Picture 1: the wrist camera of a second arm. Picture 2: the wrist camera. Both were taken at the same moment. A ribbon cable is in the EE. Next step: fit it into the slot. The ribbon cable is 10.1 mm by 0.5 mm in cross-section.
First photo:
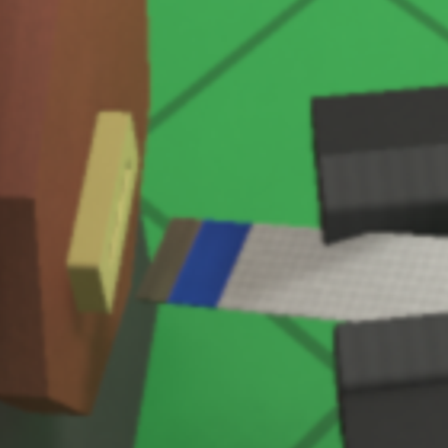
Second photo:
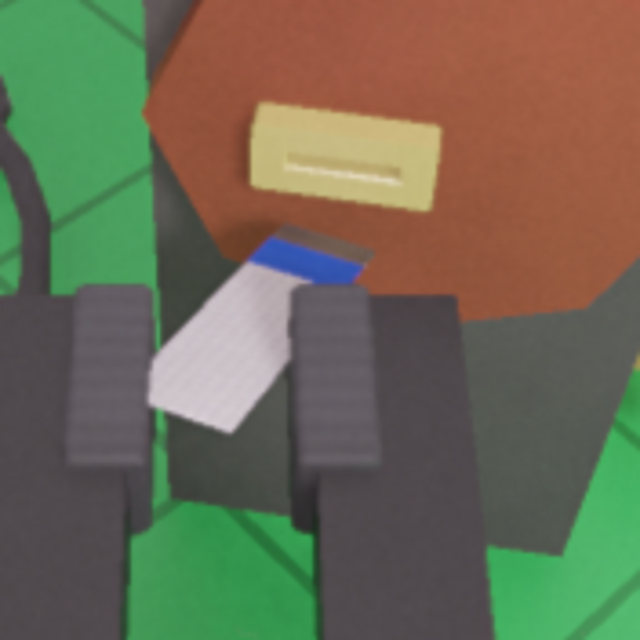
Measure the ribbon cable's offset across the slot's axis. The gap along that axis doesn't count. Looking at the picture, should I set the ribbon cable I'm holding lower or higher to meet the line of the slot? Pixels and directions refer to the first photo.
higher
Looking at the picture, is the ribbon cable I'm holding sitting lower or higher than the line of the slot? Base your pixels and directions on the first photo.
lower
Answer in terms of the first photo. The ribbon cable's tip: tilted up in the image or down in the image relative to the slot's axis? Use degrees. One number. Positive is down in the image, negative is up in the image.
-1
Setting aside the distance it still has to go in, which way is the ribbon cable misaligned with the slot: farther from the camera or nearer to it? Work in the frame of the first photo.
Farther
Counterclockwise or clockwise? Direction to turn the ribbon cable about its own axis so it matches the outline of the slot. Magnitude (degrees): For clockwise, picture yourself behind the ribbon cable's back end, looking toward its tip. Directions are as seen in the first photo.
0°
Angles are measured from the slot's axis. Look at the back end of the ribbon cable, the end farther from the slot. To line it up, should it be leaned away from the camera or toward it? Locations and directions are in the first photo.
Away
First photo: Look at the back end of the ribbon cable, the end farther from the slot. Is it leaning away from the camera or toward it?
Toward it
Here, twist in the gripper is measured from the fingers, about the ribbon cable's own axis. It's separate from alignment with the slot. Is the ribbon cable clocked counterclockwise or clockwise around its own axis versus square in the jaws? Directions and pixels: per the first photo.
clockwise
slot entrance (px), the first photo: [119, 211]
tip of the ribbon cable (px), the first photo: [154, 258]
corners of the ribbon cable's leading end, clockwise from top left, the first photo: [172, 216], [174, 219], [136, 300], [134, 298]
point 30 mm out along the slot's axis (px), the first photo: [416, 228]
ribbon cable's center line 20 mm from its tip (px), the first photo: [321, 273]
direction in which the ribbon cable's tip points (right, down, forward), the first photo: [-0.91, -0.02, 0.42]
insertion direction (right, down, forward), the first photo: [-1.00, -0.06, -0.01]
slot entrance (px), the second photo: [342, 168]
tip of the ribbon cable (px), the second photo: [329, 238]
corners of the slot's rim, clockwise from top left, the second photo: [287, 154], [399, 169], [398, 182], [286, 166]
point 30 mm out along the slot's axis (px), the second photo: [299, 408]
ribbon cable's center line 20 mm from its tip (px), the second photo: [254, 322]
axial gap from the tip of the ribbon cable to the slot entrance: 3 mm
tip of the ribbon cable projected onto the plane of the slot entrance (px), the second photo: [333, 218]
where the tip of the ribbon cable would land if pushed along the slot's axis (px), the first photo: [126, 256]
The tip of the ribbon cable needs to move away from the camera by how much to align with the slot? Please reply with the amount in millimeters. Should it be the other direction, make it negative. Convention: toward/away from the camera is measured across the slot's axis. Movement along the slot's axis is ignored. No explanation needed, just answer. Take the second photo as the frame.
-8
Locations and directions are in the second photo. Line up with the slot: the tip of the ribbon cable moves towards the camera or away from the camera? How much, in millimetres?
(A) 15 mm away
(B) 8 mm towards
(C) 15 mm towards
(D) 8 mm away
B
